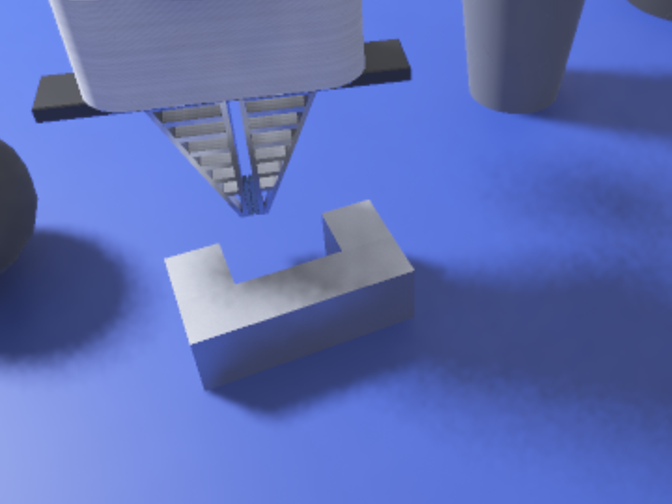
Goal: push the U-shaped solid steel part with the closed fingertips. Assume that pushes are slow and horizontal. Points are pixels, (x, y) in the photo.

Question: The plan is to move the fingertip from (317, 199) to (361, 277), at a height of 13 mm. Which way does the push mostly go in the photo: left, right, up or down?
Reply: down

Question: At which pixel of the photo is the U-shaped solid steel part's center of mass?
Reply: (295, 295)

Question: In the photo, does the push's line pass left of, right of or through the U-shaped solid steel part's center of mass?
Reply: Right of it

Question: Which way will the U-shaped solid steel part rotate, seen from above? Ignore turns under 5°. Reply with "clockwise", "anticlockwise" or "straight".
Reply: clockwise
